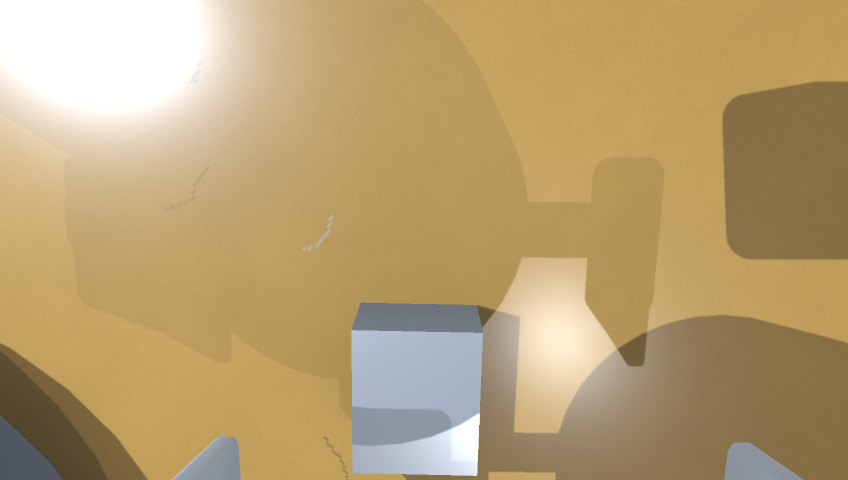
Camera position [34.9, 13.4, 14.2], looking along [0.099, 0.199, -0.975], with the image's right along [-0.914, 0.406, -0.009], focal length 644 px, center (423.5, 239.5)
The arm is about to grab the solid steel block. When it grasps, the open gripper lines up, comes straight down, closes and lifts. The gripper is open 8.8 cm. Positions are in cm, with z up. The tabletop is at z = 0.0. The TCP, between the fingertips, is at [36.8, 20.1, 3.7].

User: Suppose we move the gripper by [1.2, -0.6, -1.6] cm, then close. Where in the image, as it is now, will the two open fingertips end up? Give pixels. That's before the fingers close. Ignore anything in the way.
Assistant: [197, 428] and [623, 433]

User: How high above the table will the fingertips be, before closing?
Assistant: 2.1 cm

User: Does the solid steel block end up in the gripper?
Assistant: No

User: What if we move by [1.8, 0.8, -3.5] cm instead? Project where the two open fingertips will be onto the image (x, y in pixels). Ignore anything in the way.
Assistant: [232, 446] and [597, 450]

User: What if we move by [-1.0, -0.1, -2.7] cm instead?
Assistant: [315, 385] and [712, 389]
